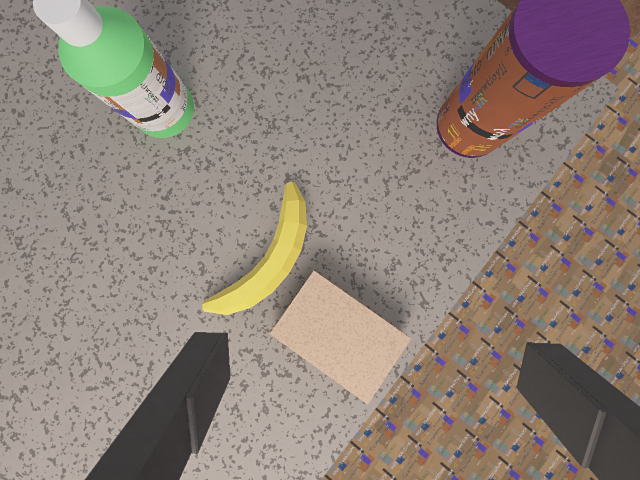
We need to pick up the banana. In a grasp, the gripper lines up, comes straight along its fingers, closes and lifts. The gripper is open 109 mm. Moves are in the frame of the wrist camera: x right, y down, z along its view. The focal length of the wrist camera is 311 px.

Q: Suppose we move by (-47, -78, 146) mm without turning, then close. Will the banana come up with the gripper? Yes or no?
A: No
